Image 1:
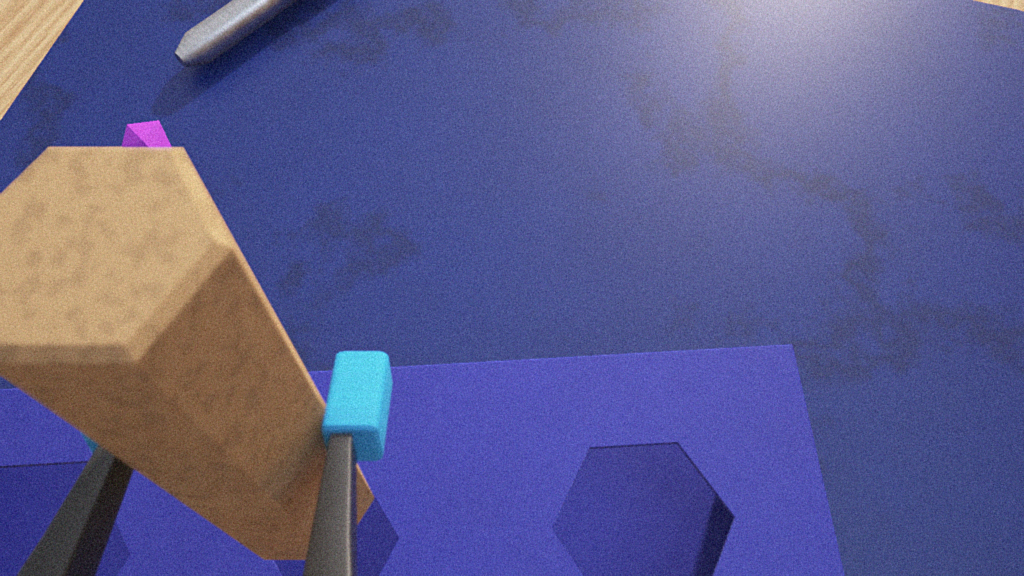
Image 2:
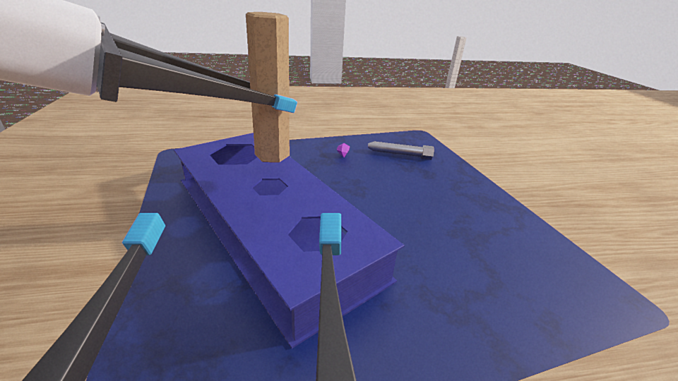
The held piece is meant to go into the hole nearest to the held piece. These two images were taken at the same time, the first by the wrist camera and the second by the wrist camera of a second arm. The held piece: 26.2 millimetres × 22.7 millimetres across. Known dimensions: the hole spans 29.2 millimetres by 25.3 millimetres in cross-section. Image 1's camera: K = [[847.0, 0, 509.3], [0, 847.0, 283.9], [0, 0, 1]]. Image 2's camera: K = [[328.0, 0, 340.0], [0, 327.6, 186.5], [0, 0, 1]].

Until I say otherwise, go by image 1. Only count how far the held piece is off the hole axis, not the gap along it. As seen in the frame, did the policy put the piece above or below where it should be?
Above
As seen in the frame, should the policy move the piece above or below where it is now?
Below
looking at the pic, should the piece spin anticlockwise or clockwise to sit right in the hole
anticlockwise
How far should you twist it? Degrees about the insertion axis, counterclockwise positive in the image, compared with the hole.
+3.5
